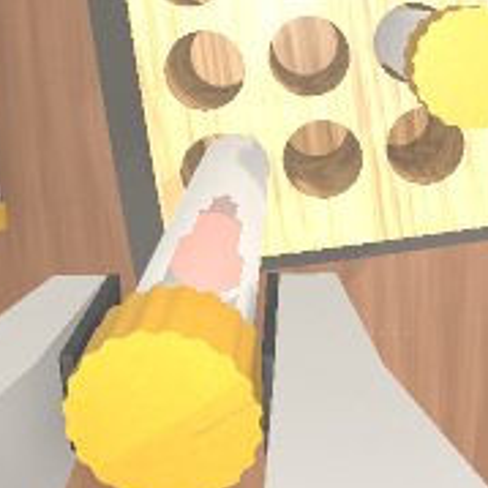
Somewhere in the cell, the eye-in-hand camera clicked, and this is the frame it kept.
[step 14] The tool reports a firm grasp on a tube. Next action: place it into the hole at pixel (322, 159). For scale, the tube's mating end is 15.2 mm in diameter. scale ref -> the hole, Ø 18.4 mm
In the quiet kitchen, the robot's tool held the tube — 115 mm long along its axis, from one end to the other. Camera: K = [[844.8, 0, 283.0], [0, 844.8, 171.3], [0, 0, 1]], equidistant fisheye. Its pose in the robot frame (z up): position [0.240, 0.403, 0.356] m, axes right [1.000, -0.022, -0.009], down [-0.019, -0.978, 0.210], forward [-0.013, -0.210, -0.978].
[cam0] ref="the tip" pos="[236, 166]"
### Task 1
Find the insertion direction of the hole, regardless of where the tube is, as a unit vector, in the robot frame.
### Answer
[0.00, 0.00, -1.00]
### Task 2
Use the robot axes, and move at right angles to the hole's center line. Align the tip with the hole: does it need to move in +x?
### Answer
Yes
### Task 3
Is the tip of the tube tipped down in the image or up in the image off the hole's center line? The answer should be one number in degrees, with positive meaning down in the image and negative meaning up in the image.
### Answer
0
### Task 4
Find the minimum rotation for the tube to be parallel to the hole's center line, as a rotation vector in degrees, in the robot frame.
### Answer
[0, 0, 0]
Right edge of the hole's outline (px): [362, 159]
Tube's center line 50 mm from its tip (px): [217, 228]
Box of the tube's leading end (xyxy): [205, 136, 266, 195]
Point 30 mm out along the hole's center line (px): [328, 189]
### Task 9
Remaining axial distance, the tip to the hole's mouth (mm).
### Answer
Can't tell exactly when looking along the axis: about 0 to 16 mm. A look from the side would help.
